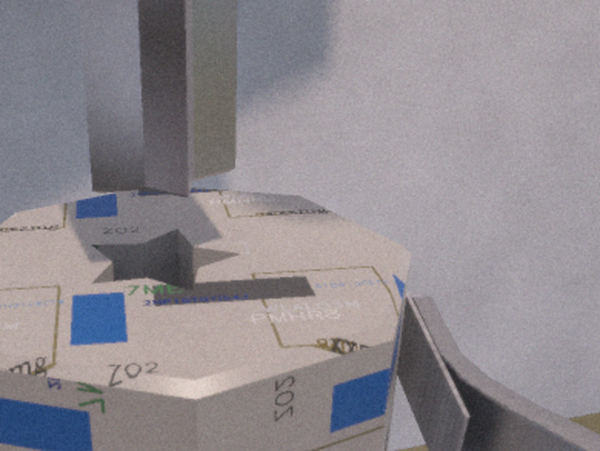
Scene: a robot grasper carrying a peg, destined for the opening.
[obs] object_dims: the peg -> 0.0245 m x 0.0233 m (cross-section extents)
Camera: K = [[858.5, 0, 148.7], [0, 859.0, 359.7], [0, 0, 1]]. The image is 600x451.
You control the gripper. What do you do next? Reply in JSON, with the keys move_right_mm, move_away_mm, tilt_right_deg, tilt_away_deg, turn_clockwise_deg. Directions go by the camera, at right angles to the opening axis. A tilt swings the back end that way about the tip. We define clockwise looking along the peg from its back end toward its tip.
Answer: {"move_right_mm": -0.2, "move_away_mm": 0.0, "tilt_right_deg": 0, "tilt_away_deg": 0, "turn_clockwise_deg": 0}
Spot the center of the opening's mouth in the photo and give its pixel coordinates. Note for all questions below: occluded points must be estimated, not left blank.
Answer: [158, 259]
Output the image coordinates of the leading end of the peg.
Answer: [156, 176]
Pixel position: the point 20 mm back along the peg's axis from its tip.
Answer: [152, 47]
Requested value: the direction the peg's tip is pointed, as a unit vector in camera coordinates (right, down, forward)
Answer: [0.04, 0.87, 0.50]
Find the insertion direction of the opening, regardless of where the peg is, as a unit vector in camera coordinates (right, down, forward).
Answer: [0.04, 0.87, 0.50]
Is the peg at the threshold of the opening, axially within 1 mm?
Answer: no
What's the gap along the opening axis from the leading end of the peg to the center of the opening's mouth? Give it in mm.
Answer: 14.5 mm
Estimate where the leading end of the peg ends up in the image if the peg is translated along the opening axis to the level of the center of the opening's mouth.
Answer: [159, 259]
